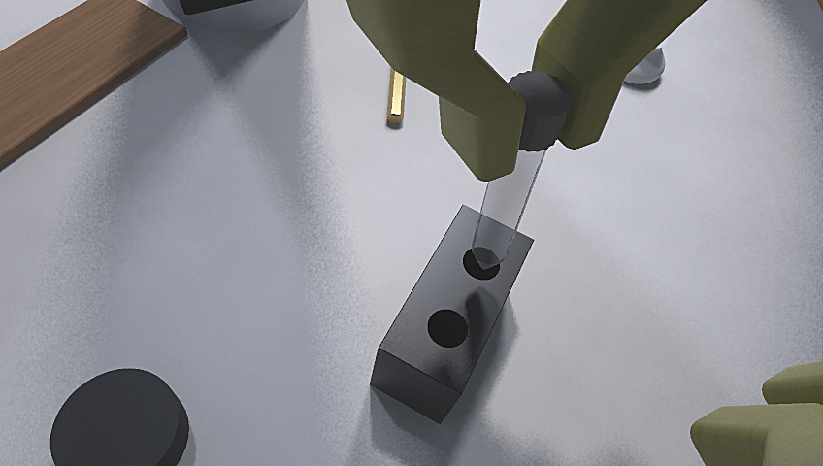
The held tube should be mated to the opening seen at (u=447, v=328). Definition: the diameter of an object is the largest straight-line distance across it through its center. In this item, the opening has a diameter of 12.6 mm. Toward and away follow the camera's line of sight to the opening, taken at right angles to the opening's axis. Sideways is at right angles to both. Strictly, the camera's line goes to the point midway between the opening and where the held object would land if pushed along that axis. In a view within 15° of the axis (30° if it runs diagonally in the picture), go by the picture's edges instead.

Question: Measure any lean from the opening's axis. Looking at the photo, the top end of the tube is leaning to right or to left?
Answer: left

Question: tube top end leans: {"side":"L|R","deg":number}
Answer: {"side":"L","deg":5}

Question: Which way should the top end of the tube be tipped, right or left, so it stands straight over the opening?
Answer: It should be tipped right.

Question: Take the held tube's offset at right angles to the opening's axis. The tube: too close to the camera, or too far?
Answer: Too far

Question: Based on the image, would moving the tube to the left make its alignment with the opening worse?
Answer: No

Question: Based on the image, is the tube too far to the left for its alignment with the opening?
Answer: No

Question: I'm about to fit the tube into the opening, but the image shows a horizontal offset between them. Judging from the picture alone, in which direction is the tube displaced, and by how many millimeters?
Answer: Right, 1.6 mm.
